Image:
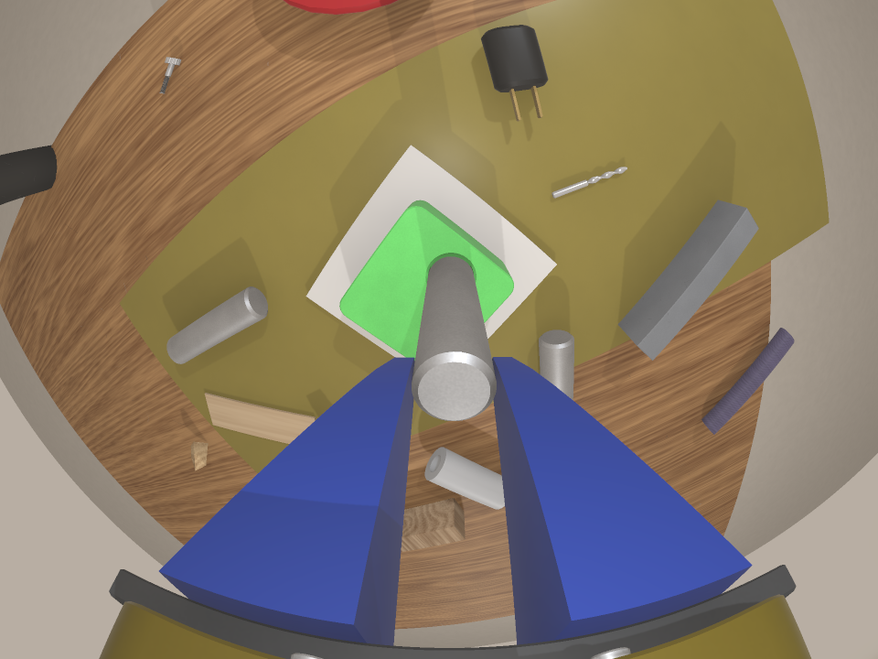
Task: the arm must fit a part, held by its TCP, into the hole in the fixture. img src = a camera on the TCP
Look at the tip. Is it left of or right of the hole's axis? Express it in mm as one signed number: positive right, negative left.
0.0
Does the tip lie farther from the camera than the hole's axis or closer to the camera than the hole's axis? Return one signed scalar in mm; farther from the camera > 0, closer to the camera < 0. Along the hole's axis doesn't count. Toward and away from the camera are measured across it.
0.0
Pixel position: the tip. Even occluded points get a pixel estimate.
[450, 277]
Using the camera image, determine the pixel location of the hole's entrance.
[451, 277]
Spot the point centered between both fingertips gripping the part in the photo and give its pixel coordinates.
[453, 366]
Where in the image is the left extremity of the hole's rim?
[428, 278]
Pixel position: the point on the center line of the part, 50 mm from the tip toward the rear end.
[452, 315]
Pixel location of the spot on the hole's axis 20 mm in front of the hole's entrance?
[451, 290]
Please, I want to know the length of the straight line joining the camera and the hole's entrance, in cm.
19.4 cm
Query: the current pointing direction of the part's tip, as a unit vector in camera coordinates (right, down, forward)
[0.02, -0.44, 0.90]
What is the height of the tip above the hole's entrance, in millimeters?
0.2 mm
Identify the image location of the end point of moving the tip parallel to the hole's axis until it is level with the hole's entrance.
[450, 277]
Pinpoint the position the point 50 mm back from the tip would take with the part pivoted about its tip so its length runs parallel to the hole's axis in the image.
[452, 315]
